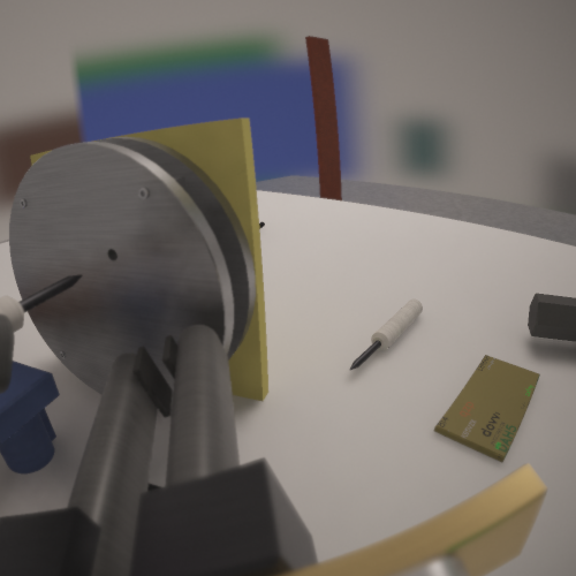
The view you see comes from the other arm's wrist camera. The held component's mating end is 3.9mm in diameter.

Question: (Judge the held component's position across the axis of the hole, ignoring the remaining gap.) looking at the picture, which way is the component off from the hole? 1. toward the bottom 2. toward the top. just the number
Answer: 1

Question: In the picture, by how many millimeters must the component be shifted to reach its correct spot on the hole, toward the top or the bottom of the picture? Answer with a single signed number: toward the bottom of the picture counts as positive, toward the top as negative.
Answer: -1.6 mm

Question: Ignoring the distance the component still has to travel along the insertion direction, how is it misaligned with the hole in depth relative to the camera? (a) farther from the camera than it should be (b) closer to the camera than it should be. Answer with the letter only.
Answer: a

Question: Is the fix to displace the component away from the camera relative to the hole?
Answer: No

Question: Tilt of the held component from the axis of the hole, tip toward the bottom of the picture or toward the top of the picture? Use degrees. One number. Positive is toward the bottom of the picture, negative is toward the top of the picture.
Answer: 0
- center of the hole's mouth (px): (112, 254)
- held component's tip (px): (81, 275)
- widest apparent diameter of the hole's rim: 13 px
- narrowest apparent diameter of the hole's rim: 9 px
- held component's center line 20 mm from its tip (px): (39, 297)
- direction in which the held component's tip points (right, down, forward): [0.49, -0.36, 0.80]
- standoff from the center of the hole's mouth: 15.9 mm
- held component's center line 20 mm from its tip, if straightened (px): (39, 297)
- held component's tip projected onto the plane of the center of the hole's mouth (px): (110, 260)
